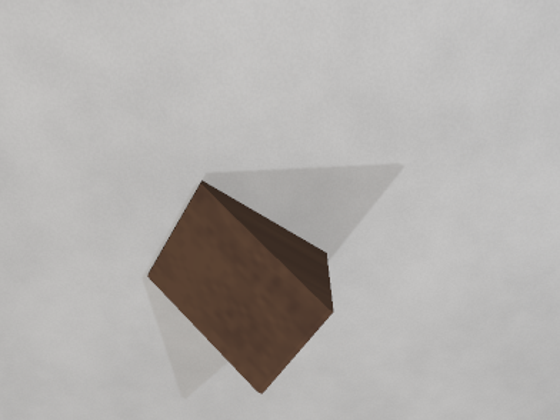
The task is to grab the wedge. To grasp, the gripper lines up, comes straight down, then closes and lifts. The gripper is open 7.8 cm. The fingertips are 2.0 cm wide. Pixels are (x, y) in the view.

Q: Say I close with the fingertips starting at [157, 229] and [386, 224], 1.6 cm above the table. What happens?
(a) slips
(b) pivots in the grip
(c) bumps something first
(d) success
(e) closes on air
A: a
